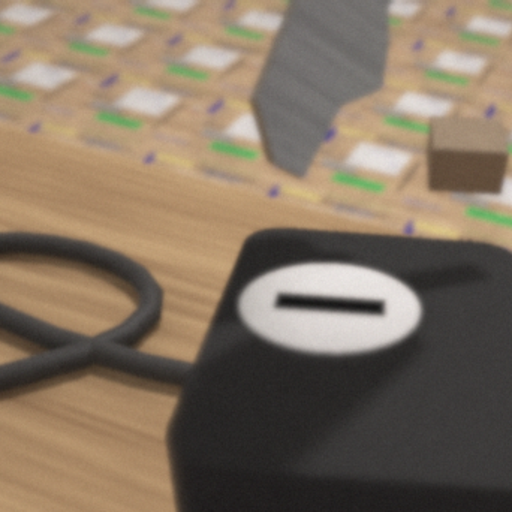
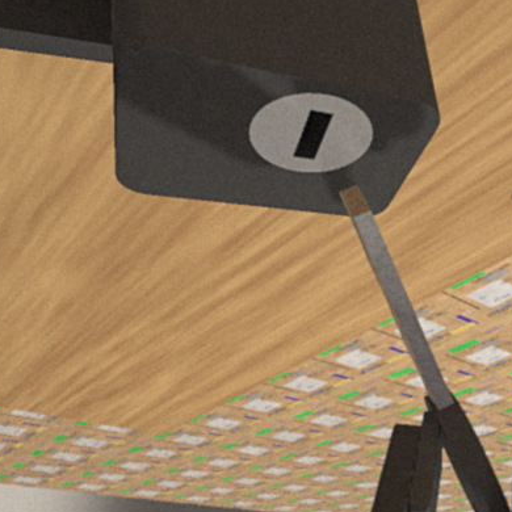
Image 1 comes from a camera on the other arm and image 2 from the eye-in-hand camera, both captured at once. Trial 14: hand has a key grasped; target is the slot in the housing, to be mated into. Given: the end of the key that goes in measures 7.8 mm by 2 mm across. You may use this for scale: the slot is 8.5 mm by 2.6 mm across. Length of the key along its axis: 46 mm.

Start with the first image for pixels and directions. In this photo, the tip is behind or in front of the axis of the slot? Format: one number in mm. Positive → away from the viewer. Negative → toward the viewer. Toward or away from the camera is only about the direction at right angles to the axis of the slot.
2.3
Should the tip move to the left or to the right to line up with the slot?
right
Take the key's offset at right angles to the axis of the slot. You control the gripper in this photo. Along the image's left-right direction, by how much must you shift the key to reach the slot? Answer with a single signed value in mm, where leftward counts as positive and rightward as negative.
-3.4 mm
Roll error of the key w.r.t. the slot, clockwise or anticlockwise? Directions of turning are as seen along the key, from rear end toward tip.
anticlockwise
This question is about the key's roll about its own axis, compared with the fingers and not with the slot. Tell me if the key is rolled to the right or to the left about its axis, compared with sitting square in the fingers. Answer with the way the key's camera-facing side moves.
left
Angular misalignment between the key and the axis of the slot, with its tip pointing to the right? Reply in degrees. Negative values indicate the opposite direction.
-24
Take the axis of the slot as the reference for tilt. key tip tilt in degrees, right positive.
-24
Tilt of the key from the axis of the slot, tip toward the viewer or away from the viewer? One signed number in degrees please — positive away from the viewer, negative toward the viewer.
-26
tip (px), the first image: x=284, y=170
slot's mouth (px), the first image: x=330, y=304
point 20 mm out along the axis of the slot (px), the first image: x=338, y=6
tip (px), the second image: x=348, y=188
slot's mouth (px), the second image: x=312, y=135
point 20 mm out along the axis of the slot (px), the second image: x=332, y=291
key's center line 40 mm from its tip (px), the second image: x=483, y=498
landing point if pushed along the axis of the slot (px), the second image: x=338, y=118
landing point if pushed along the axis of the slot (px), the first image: x=286, y=289
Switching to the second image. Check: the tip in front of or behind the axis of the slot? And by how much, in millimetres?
in front, 2.7 mm
